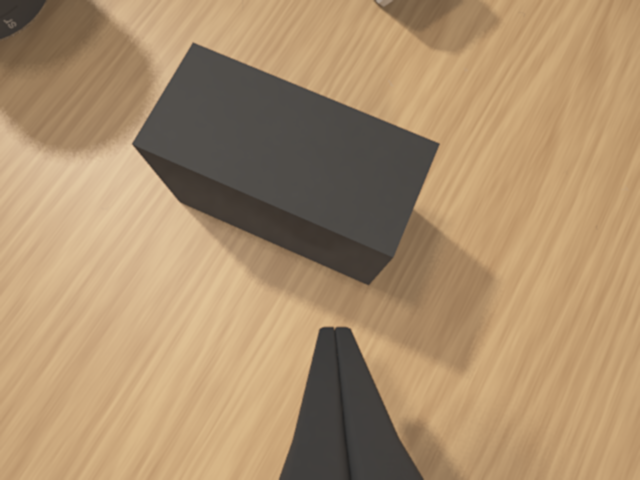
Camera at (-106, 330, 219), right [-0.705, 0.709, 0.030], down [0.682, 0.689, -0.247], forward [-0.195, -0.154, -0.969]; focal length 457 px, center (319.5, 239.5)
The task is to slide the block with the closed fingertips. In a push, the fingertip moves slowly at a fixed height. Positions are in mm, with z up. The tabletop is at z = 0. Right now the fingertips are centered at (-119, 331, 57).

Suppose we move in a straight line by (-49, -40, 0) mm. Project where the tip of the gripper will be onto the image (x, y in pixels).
(349, 163)

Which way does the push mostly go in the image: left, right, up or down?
up

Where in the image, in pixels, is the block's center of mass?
(290, 177)

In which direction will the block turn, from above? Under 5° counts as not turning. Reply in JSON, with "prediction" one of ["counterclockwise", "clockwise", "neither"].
{"prediction": "counterclockwise"}
